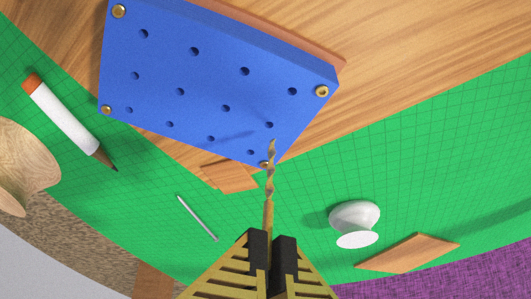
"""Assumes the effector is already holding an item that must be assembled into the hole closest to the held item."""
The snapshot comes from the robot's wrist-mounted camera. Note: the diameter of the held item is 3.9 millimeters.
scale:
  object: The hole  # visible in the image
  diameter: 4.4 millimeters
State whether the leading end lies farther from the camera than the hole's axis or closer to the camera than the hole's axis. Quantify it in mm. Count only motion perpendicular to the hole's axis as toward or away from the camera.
0.8 mm farther

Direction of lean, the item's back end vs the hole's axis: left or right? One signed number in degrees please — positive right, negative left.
-1
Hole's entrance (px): [268, 124]
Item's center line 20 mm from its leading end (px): [270, 175]
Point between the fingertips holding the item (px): [265, 239]
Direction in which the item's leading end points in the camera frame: [0.06, -0.73, 0.69]
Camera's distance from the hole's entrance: 13.4 cm

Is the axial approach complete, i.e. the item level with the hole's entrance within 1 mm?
No
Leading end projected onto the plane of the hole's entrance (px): [272, 126]
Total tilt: 2°
